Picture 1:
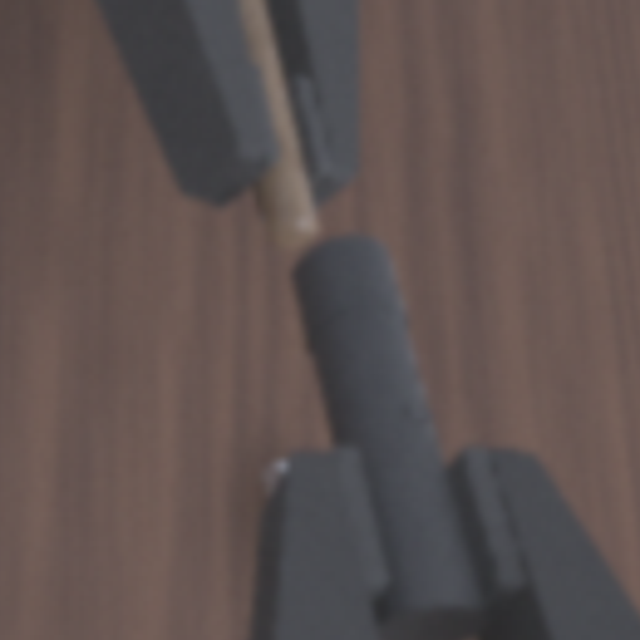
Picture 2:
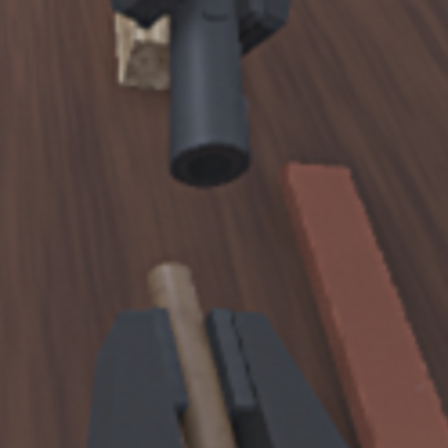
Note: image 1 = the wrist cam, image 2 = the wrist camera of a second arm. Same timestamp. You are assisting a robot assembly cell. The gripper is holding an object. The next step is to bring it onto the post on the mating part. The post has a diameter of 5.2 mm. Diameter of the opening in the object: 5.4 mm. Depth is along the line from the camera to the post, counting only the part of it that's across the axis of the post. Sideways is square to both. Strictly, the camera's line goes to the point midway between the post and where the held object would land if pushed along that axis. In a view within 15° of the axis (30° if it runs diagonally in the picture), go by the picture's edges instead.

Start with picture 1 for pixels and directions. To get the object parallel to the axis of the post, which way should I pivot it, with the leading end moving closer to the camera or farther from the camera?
Closer

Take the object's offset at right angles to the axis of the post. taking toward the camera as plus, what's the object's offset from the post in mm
+9 mm

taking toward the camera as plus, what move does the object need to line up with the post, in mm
-9 mm
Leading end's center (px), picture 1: (339, 265)
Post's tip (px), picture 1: (294, 238)
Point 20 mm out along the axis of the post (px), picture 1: (329, 394)
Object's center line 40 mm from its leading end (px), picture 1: (427, 615)
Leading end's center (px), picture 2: (209, 167)
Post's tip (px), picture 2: (167, 271)
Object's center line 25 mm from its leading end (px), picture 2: (201, 22)
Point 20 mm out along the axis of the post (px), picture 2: (140, 158)
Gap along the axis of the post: 10 mm
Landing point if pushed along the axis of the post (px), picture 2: (227, 229)
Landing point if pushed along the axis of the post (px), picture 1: (319, 184)

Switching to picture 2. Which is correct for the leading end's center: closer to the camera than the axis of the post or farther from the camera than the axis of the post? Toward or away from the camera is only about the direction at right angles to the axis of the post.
Closer

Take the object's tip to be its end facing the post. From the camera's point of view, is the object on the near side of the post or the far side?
The near side.
